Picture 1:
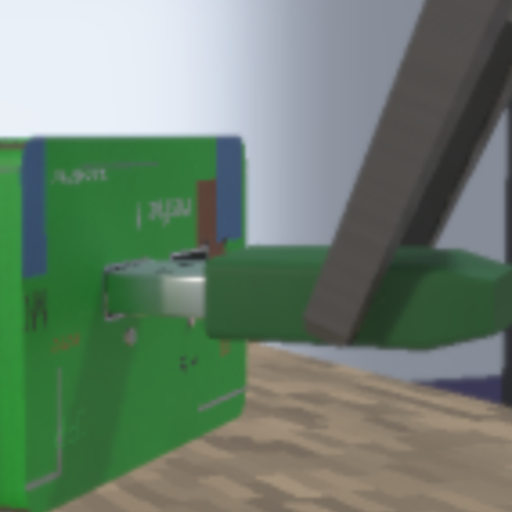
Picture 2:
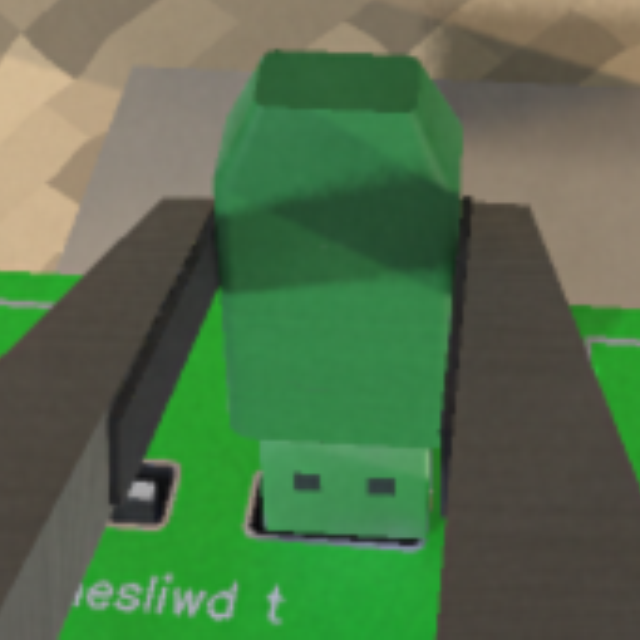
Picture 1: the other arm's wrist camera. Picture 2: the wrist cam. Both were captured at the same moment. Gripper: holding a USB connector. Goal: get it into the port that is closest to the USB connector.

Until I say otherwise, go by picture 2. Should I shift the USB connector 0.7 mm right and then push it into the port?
Not yet. That move goes the wrong way. Tilt the USB connector's tail end 2.1° left, pivoting on its tip. Roll it 2.7° clockwise, as seen from its tail end. Shift the USB connector 0.7 mm left. Then push it straight in.
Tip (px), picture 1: (128, 286)
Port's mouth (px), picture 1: (128, 288)
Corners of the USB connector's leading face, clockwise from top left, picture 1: (104, 273), (150, 259), (150, 298), (105, 314)
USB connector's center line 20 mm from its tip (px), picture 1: (301, 292)
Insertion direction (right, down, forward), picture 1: [-0.87, -0.04, 0.49]
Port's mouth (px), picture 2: (338, 508)
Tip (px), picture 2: (348, 510)
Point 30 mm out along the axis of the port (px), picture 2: (313, 206)
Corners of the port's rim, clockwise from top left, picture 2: (260, 472), (427, 484), (420, 547), (247, 533)
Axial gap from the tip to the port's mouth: 0.4 mm
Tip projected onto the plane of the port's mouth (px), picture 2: (348, 513)
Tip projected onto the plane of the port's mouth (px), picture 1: (125, 286)

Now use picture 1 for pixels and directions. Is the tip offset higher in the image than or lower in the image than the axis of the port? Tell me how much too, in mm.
0.2 mm higher

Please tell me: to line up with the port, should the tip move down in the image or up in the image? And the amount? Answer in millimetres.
0.2 mm down
